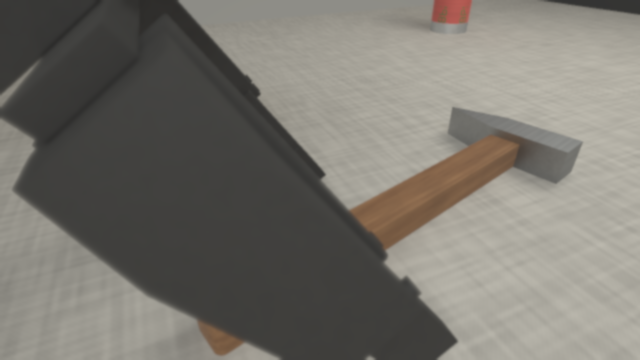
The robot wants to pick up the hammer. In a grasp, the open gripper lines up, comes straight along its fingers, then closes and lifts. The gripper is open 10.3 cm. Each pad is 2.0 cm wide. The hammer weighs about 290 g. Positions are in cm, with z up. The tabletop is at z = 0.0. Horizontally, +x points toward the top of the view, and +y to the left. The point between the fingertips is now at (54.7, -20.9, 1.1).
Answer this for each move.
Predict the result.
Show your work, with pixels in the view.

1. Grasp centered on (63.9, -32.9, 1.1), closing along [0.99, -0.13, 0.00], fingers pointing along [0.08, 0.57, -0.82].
Open fingertips: (558, 192) and (506, 116)
Their height above the table: 1.1 cm
Way in: clear.
The fingers overlap it by 2.0 cm from their tips.
Width at the pads: 4.6 cm
Once gripped, the pads press on it head-on.
Weight: about 290 g
Center of mass: (501, 151)
The pads can hold that.
Answer: It's held firmly, and lifts cleanly.
